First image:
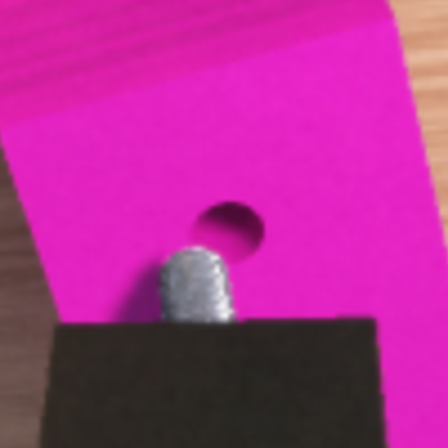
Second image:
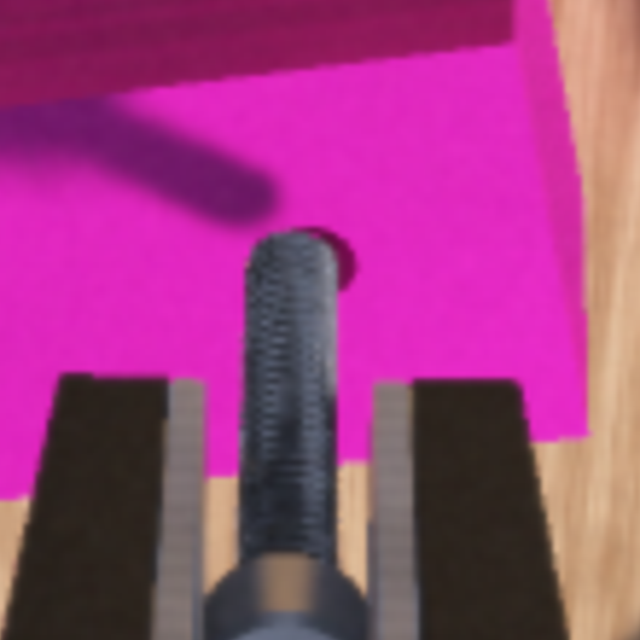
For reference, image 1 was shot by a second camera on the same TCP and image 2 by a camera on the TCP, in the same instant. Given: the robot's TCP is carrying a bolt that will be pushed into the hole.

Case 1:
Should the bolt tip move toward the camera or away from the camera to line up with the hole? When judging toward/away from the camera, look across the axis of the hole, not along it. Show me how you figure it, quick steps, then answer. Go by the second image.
The second image: leading end at (291,264), hole at (308,264)
The first image: leading end at (192,275), hole at (227,233)
Let g be the gap along the axis, d the offset away from the second image's camera, and s the offset to the right in the second image
s ≈ -1.1 mm
In the second image it looks 0.1 mm out along the axis: 0.64 g + 0.76 d = 0.1
In the first image it looks -3.7 mm across the axis (right is positive): 0.97 d + 0.25 s = -3.7
Solving: g = 4.3 mm, d = -3.5 mm
Answer: away
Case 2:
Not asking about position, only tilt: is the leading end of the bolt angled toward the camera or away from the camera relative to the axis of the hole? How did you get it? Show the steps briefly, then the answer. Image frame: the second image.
Leading end at (291,264)
30 mm back along its center line: (286,585)
If it were straight, that would be at (262,605)
The difference has a component of 21.3 px toward the camera
At about 12.43 px/mm, that's 21.3 / 12.43 = 1.7 mm
Its back end leans asin(1.7 / 30) = 3° that way, so its leading end points away from the camera
Answer: away
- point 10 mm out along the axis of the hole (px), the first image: (245,300)
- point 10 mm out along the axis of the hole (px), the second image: (300,366)
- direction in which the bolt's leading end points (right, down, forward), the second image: [-0.01, -0.58, 0.81]
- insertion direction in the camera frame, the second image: [0.04, -0.63, 0.78]
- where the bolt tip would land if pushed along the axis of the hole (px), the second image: (294,221)
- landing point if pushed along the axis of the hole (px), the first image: (185,247)
